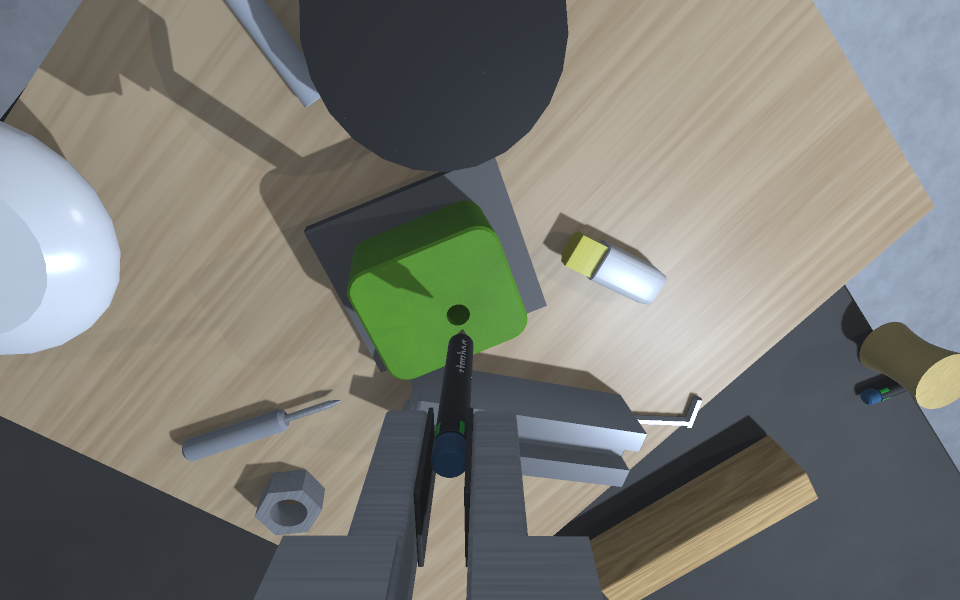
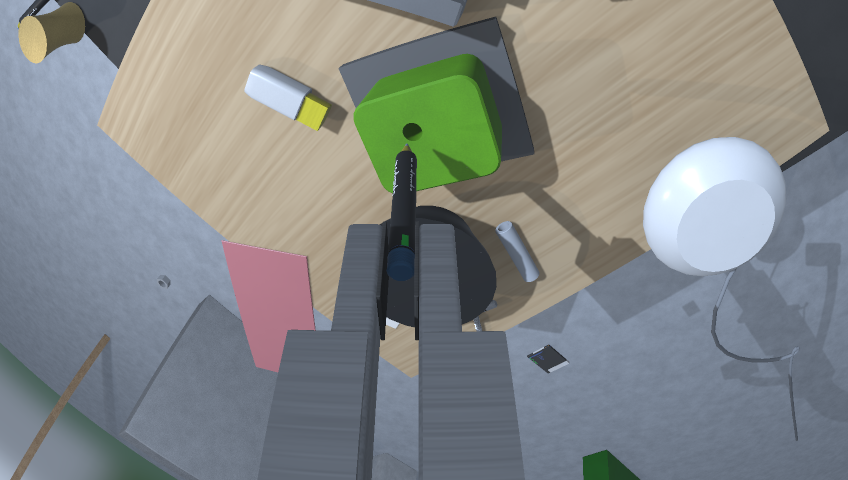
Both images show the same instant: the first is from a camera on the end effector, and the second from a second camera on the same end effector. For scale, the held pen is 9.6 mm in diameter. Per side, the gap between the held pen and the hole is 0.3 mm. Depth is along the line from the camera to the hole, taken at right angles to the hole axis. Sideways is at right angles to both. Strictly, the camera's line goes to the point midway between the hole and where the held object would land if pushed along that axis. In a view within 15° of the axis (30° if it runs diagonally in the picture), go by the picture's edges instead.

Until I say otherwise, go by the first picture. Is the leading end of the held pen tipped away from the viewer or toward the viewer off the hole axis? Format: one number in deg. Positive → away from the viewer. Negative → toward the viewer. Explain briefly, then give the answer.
Leading end at (462, 330)
50 mm back along its center line: (456, 393)
If it were straight, that would be at (481, 401)
The difference has a component of 13.3 px toward the viewer
At about 2.55 px/mm, that's 13.3 / 2.55 = 5.2 mm
Its rear end leans asin(5.2 / 50) = 6° that way, so its leading end points away from the viewer
Final answer: 6
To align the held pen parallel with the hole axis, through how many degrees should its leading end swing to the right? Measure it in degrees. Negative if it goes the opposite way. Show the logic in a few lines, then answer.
Leading end at (462, 330)
50 mm back along its center line: (456, 393)
If it were straight, that would be at (481, 401)
The difference has a component of 22.5 px to the left
At about 3.11 px/mm, that's 22.5 / 3.11 = 7.2 mm
Its rear end leans asin(7.2 / 50) = 8° that way, so its leading end points to the right
Final answer: -8
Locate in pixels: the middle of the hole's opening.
(458, 315)
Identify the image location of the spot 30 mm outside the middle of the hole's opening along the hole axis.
(467, 349)
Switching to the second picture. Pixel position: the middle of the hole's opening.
(412, 132)
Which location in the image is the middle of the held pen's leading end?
(407, 144)
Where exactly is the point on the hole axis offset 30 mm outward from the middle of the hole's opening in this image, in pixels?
(400, 159)
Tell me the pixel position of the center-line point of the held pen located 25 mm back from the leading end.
(405, 172)
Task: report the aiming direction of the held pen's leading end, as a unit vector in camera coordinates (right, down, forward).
[0.00, -0.66, 0.75]
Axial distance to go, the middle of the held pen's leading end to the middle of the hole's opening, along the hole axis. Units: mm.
14.4 mm
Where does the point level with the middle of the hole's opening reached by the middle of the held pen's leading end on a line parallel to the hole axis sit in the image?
(412, 132)
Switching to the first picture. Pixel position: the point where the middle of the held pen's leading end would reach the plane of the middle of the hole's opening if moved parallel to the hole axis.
(458, 314)
